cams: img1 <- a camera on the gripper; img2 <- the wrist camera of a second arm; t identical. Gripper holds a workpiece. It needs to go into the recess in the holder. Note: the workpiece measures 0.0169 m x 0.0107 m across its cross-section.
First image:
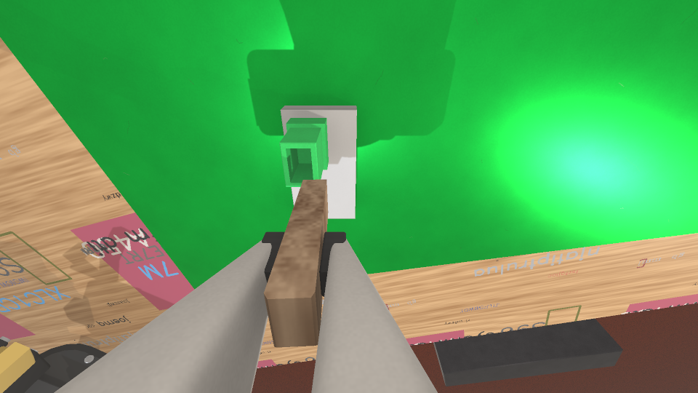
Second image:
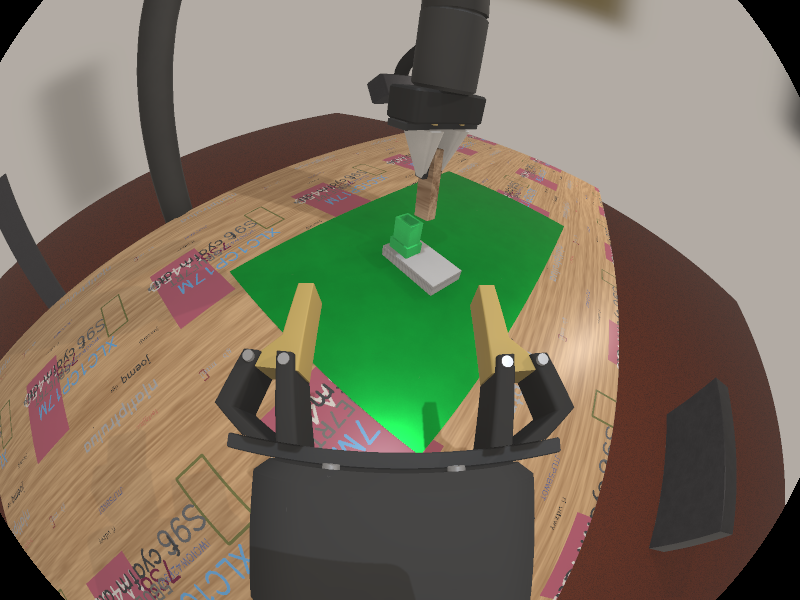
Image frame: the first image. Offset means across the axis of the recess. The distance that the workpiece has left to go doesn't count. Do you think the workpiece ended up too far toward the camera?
No
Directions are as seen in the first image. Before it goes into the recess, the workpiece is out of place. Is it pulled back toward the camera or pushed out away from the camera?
Pushed out
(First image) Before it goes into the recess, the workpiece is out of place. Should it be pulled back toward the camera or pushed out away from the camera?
Pulled back
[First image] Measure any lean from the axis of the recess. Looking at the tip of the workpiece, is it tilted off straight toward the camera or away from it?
Away
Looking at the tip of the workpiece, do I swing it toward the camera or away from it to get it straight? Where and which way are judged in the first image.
Toward
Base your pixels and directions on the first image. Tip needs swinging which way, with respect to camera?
Toward the camera.
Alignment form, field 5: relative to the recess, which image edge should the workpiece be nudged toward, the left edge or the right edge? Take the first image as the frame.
Left edge
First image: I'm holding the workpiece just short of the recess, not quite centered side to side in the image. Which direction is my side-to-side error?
Rightward.
